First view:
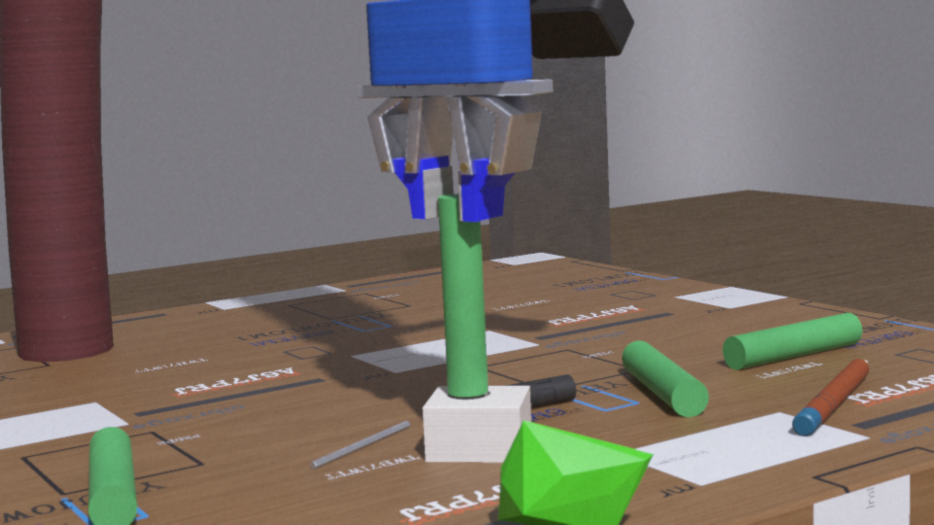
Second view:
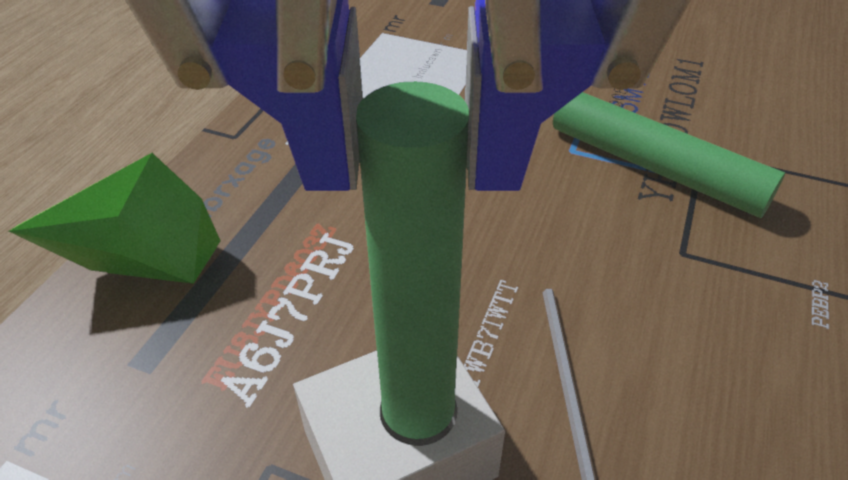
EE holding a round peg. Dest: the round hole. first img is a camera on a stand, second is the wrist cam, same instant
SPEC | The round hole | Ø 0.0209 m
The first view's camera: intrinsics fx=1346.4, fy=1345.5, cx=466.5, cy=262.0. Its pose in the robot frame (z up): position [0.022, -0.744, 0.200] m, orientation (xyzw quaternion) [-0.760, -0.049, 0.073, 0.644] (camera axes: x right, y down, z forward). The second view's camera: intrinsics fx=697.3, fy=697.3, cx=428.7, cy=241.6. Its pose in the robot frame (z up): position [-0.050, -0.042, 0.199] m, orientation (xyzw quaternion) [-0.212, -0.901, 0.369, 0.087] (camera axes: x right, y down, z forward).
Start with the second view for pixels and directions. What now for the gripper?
It's lined up and straight, so slide it straight in.
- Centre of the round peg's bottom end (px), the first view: (468, 391)
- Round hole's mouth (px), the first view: (468, 394)
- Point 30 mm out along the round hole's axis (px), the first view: (465, 332)
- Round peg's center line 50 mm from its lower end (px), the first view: (463, 288)
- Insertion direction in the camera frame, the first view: [0.05, 0.99, 0.16]
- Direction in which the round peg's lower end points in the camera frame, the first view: [0.05, 0.99, 0.16]
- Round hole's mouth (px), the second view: (418, 410)
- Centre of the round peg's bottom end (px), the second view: (418, 405)
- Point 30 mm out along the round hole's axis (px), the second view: (416, 342)
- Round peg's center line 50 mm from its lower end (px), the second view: (415, 281)
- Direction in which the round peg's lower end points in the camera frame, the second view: [0.00, 0.70, 0.71]
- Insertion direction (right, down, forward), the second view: [0.00, 0.70, 0.71]
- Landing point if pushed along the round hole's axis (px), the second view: (418, 408)
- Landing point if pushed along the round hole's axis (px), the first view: (468, 394)
